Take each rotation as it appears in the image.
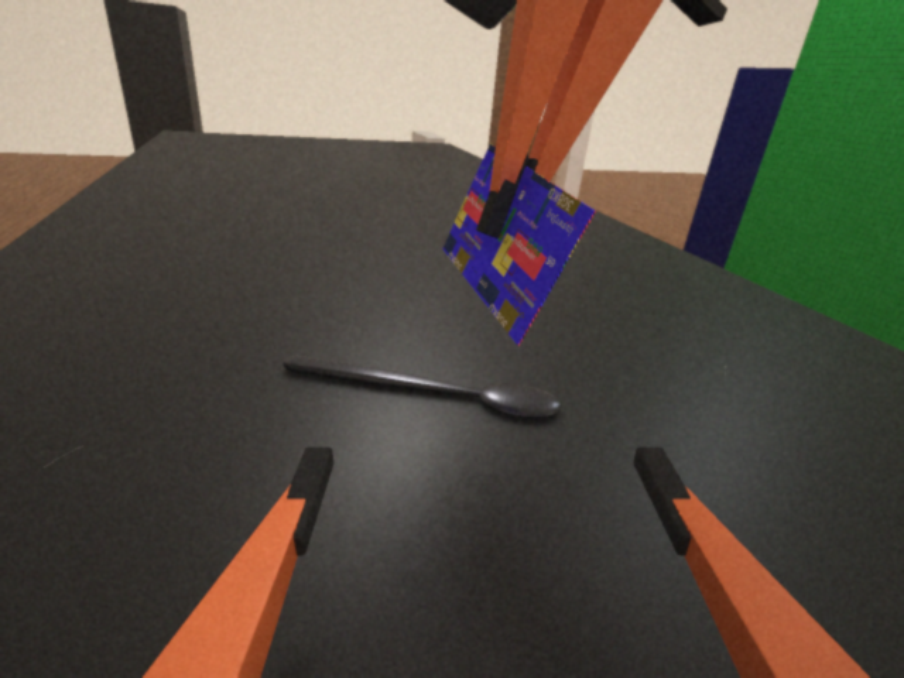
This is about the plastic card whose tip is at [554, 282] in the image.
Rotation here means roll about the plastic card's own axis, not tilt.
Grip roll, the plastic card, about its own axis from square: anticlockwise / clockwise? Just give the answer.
anticlockwise
